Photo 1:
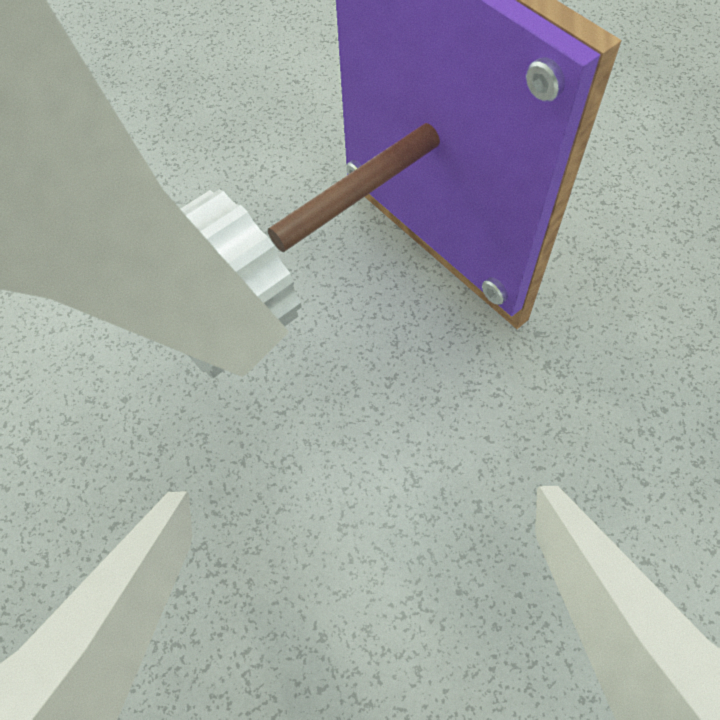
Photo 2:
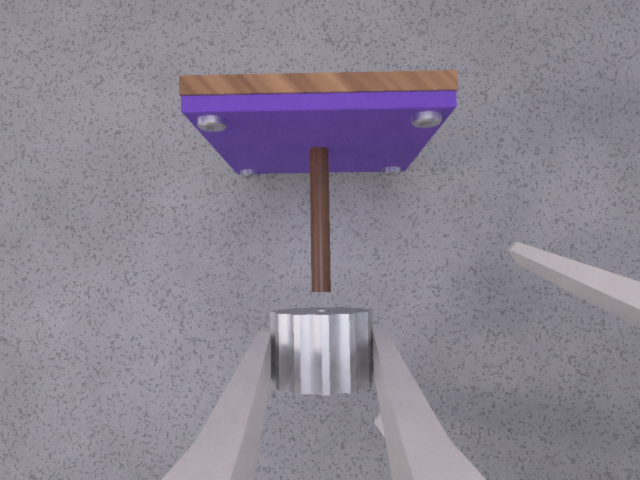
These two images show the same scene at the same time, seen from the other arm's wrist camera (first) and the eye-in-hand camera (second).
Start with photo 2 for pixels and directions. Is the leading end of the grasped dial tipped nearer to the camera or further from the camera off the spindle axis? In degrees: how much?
0 degrees
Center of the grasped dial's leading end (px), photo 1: (254, 255)
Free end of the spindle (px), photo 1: (276, 240)
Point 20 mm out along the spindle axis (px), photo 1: (189, 299)
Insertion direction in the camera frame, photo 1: [0.76, -0.59, 0.29]
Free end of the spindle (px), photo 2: (321, 291)
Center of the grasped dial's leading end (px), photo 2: (321, 310)
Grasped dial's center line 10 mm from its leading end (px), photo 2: (322, 346)
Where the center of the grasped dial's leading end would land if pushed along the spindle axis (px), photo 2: (321, 291)
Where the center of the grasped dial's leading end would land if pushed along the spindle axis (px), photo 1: (276, 240)
